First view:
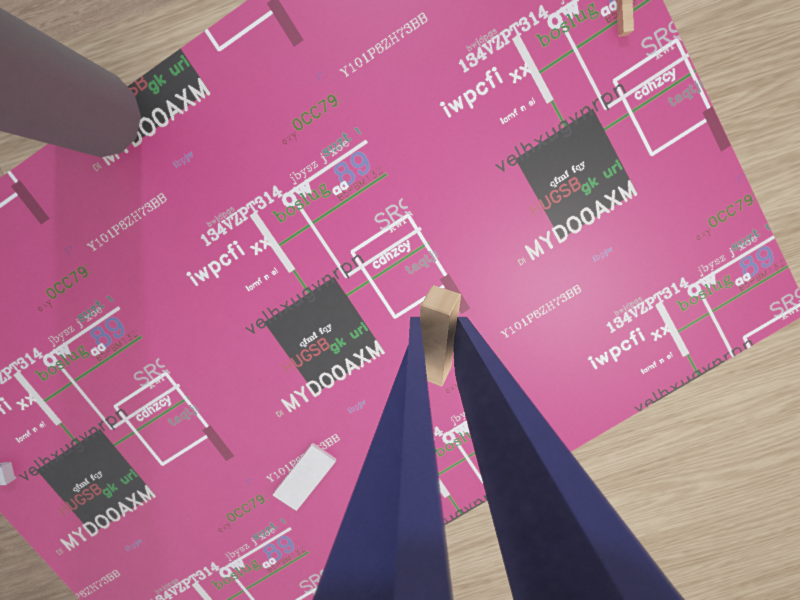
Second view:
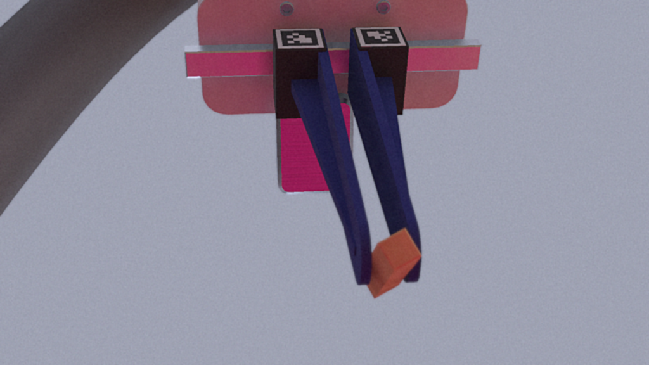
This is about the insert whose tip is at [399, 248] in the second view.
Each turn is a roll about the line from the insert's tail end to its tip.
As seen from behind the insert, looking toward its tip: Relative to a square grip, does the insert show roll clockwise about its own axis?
yes
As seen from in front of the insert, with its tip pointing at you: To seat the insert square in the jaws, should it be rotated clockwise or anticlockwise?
clockwise
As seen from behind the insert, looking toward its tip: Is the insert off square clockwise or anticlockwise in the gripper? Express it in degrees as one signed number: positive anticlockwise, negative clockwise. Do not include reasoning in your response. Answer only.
-25
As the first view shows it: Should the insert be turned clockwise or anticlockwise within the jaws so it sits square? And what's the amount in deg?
anticlockwise, 25°
